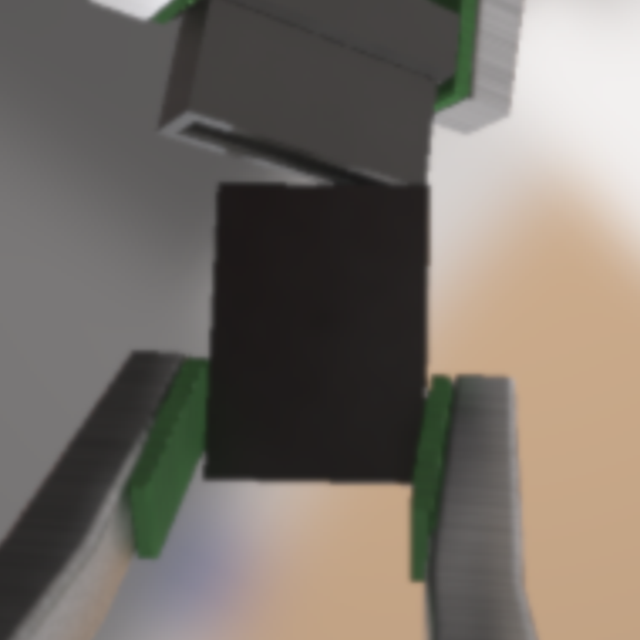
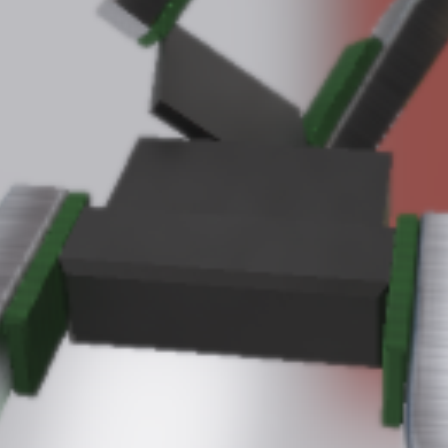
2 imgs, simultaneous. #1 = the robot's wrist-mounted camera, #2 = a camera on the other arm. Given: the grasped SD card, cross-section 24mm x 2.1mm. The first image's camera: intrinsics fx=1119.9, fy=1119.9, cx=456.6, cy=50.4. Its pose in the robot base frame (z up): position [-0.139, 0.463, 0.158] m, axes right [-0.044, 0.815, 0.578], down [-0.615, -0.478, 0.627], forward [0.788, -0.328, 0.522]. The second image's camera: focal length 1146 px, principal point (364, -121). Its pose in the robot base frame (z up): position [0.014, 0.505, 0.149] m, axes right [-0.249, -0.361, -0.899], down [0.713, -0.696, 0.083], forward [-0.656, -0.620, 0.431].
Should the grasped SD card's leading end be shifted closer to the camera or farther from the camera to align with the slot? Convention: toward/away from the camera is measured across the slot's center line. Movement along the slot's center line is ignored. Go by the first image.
Closer
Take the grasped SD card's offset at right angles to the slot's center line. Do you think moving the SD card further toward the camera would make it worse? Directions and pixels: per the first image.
No
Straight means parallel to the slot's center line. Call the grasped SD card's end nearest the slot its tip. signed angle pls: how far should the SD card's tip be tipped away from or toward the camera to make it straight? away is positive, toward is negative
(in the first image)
+16°
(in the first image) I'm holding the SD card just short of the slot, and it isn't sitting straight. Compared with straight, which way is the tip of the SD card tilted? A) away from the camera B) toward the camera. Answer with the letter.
B
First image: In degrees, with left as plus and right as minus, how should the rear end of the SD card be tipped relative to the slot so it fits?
+6°
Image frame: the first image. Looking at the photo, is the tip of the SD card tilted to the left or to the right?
To the left.
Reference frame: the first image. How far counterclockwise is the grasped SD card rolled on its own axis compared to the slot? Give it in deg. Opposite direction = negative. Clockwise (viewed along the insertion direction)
38
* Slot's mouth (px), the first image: (296, 162)
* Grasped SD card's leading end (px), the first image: (324, 183)
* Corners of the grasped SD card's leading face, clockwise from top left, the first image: (216, 181), (430, 184), (431, 185), (221, 182)
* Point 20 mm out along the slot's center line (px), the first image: (268, 342)
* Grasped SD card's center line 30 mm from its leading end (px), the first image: (315, 462)
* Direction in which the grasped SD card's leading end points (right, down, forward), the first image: [0.01, -0.99, 0.17]
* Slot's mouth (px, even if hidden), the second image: (265, 172)
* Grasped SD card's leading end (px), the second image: (236, 161)
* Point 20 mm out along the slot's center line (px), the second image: (291, 80)
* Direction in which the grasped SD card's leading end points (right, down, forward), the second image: [0.13, 0.19, -0.97]
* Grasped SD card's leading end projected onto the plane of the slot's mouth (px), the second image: (233, 169)
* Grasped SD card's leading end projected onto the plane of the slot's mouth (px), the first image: (326, 171)
